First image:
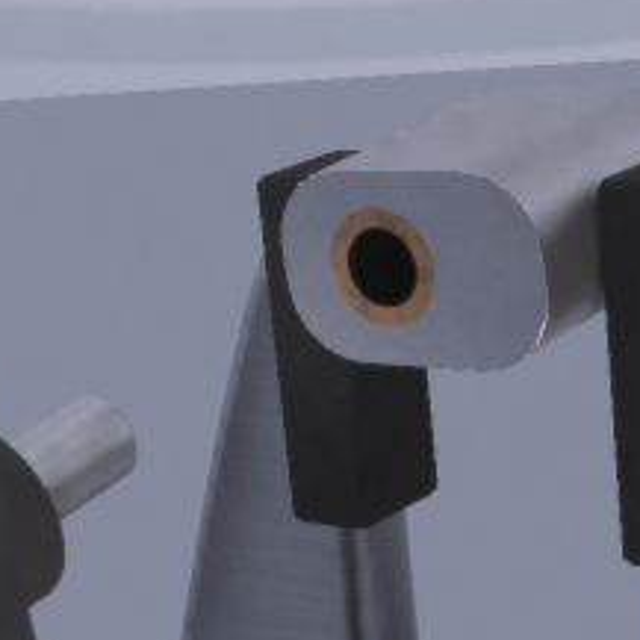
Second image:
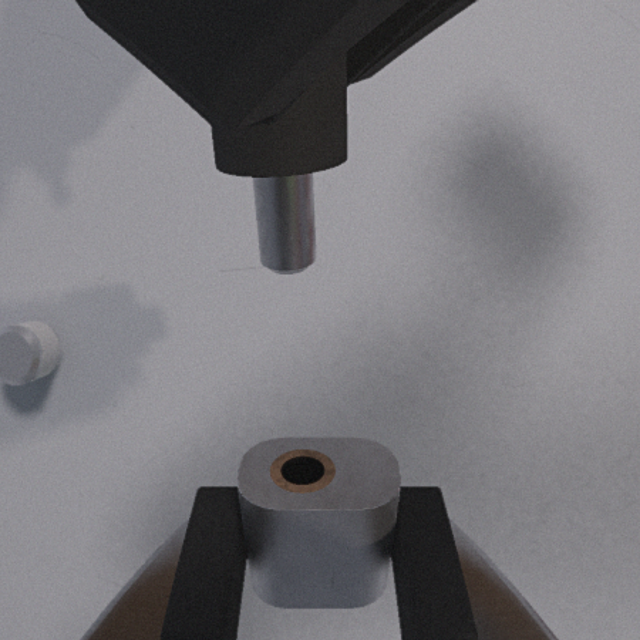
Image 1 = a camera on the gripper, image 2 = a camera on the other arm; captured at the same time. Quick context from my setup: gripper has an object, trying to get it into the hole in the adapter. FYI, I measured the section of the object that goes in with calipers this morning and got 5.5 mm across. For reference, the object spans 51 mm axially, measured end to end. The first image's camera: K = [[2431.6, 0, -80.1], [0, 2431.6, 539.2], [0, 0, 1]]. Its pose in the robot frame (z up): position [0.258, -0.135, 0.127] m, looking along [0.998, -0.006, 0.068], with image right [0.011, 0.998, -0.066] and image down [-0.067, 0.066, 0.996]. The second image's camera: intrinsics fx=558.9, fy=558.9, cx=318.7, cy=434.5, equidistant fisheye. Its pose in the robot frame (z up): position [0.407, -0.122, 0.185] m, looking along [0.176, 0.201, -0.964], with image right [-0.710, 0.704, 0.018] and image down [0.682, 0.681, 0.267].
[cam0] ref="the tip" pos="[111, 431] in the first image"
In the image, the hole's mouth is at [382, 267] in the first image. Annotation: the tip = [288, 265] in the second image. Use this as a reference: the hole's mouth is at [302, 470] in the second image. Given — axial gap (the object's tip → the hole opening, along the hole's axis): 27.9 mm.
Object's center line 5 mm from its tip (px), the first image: [57, 467]
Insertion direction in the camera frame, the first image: [0.69, -0.38, 0.61]
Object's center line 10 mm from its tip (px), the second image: [282, 169]
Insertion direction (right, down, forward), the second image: [0.00, 0.79, 0.62]
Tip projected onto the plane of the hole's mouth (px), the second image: [295, 477]
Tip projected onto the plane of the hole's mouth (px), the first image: [374, 286]
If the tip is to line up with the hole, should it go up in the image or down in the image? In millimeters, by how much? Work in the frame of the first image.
Up, 1 mm
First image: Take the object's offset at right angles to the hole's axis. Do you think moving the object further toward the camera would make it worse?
No
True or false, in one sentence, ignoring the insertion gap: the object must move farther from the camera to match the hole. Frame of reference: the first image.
False, it must not move farther from the camera.
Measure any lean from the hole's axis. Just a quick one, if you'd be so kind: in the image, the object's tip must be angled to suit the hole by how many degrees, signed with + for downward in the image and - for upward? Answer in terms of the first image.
+4°
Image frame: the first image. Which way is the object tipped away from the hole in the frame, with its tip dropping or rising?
rising
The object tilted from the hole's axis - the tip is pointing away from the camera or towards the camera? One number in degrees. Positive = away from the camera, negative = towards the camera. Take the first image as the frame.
-4
